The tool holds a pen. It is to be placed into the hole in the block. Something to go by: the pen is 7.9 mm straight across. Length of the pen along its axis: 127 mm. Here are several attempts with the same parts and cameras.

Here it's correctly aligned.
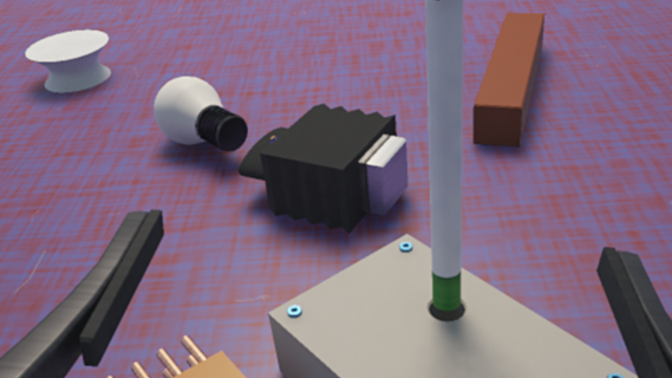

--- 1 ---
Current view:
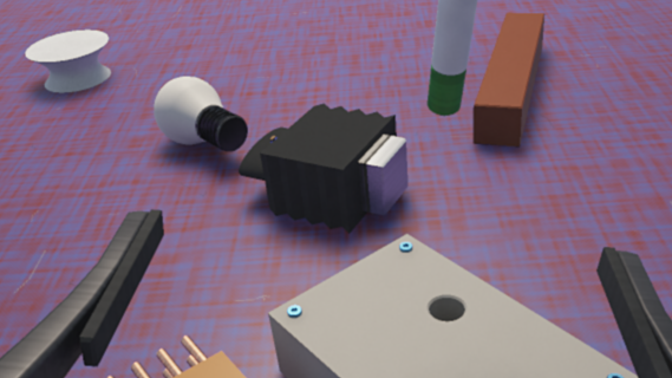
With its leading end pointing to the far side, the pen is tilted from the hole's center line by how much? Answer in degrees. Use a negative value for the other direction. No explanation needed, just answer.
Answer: 14
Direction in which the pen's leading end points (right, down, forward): [0.00, 0.64, 0.77]

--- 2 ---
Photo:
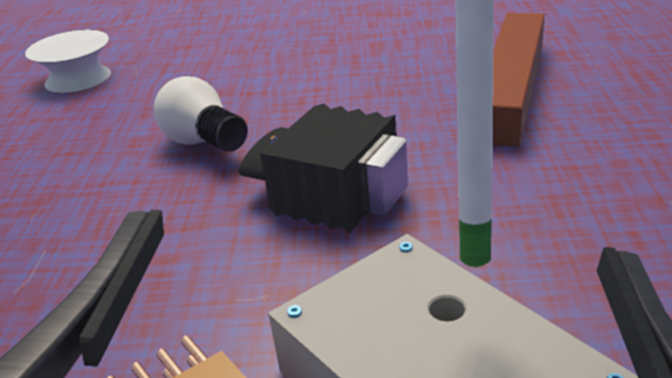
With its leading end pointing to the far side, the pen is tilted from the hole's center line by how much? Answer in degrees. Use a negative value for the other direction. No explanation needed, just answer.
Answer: -7
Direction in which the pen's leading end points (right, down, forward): [0.09, 0.88, 0.47]

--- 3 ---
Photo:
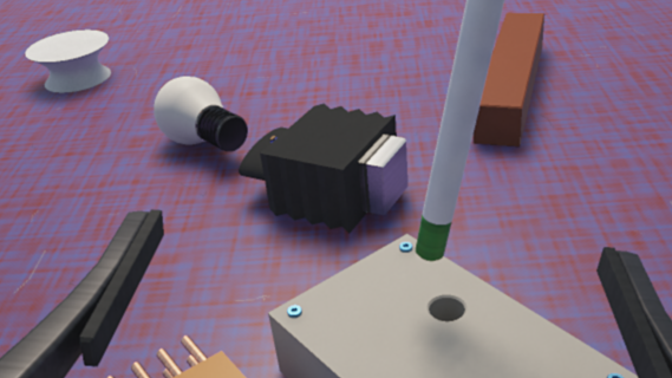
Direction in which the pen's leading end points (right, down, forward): [-0.11, 0.81, 0.58]

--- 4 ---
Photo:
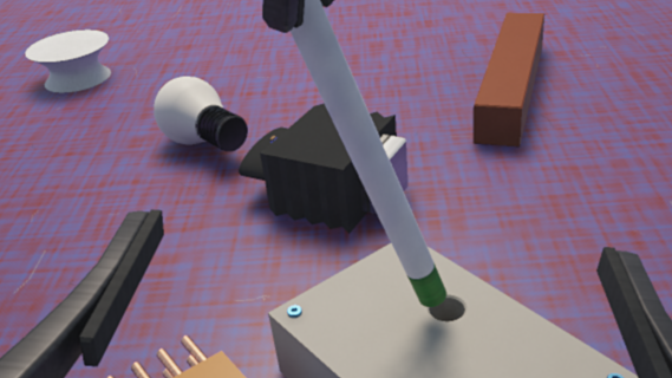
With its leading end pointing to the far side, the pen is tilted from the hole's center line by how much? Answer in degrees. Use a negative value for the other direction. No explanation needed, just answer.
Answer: 8
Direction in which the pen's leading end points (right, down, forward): [0.37, 0.69, 0.62]

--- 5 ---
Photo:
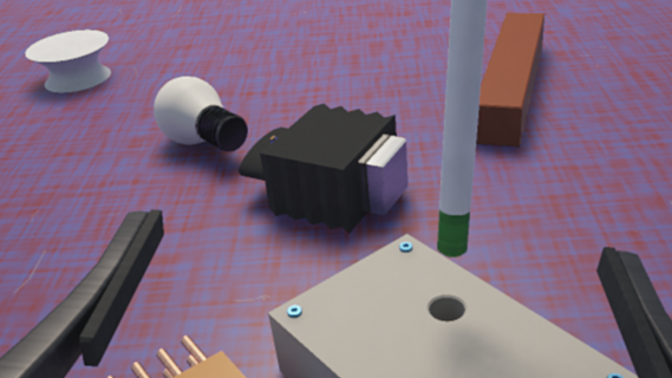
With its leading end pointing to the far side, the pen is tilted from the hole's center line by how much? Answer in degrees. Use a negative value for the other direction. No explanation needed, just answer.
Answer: -8
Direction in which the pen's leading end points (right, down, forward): [0.01, 0.89, 0.46]

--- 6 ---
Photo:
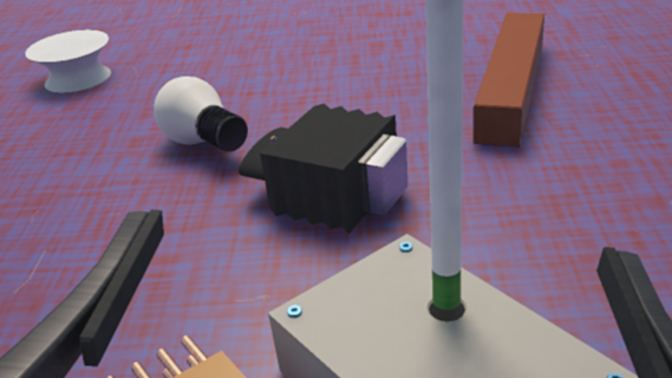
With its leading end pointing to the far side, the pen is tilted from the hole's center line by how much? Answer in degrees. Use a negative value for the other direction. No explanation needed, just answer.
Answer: 0
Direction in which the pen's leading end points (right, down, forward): [0.09, 0.81, 0.58]

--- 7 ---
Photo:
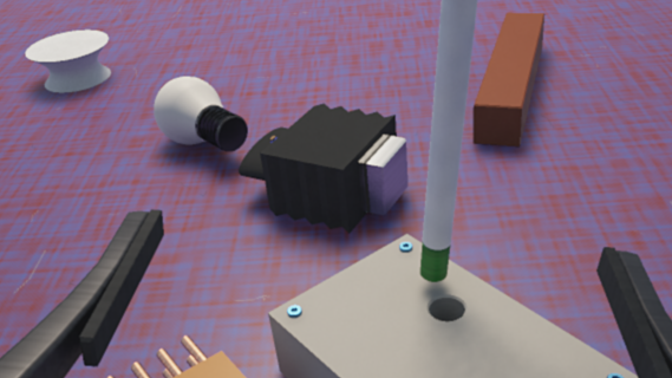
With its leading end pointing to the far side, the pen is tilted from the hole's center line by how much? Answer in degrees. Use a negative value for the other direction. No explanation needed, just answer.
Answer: 2
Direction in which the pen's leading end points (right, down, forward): [0.00, 0.79, 0.61]
